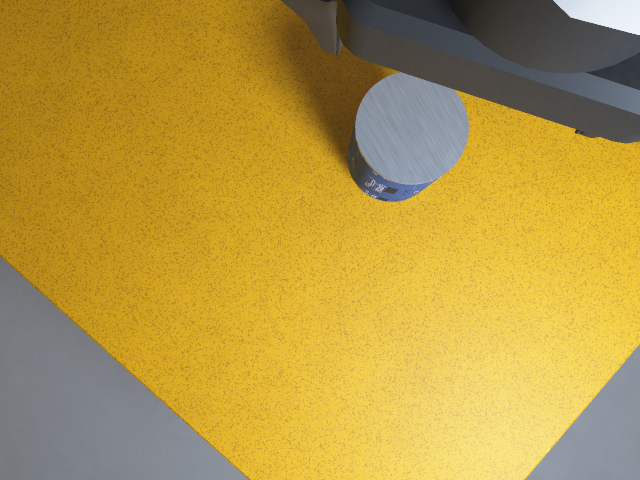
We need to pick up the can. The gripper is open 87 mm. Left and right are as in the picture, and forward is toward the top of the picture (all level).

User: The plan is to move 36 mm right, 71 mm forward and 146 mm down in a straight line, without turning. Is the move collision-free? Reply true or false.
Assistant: true
